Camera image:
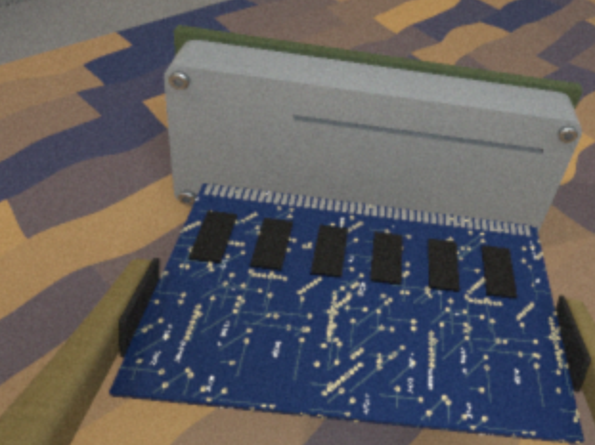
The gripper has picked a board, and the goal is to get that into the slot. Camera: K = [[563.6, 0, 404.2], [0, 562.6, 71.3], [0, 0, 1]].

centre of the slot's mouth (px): [420, 134]
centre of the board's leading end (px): [372, 206]
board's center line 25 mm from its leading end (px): [365, 286]
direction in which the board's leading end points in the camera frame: [0.02, -0.55, 0.84]
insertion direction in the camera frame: [0.01, -0.55, 0.83]
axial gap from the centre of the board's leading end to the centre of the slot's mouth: 51 mm
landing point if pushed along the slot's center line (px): [381, 96]

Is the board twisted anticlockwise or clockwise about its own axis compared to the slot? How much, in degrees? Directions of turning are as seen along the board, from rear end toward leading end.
0.3° anticlockwise

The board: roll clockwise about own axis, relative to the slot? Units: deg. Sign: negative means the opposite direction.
-0.3

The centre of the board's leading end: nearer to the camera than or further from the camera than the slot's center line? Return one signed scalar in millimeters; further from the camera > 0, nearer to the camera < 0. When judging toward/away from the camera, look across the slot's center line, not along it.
-17

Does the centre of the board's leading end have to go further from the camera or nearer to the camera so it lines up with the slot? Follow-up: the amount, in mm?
17 mm further

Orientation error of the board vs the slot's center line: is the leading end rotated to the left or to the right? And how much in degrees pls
0.6° right

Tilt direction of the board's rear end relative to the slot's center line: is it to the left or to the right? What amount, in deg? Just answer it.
0.6° left

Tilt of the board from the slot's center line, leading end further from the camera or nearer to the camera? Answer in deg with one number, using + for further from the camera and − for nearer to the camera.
0.4
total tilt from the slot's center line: 0.7°
